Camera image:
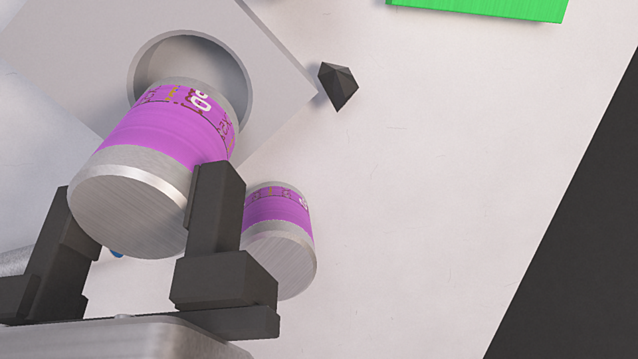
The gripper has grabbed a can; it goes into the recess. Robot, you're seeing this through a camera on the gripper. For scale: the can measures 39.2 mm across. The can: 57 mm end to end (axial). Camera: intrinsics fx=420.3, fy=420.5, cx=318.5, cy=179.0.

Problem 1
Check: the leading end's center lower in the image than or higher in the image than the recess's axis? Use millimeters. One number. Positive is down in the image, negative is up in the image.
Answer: 8.5

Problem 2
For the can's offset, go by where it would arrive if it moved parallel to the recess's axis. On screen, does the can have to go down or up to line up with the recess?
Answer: Up

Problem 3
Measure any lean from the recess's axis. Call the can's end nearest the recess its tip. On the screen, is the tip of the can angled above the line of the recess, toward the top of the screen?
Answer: Yes

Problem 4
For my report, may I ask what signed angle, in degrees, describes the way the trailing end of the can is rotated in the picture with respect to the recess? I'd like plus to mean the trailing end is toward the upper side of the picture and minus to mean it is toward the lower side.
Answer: -16°

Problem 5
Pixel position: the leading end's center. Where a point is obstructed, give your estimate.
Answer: (191, 119)

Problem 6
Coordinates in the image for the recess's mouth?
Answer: (190, 94)

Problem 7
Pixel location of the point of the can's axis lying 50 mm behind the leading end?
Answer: (141, 203)

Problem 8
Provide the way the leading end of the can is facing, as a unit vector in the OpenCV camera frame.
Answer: [0.08, -0.64, 0.77]

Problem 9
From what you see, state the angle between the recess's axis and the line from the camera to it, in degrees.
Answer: 16 degrees

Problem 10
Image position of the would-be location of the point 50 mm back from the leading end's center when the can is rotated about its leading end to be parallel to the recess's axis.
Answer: (161, 165)

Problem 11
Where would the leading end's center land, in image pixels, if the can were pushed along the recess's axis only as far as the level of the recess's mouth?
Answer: (194, 114)
